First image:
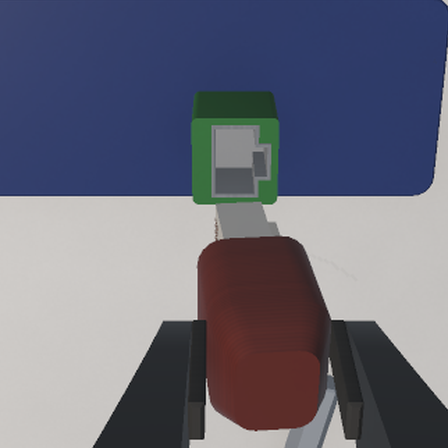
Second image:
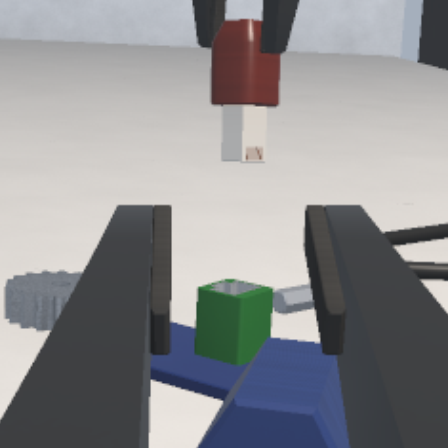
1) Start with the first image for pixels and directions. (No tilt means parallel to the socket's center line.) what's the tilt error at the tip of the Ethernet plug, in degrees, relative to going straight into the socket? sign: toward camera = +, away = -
+6°
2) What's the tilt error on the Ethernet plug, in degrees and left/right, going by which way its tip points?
6° left
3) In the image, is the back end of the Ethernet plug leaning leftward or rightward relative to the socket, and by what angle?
Rightward, 6°
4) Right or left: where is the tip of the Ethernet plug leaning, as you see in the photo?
left
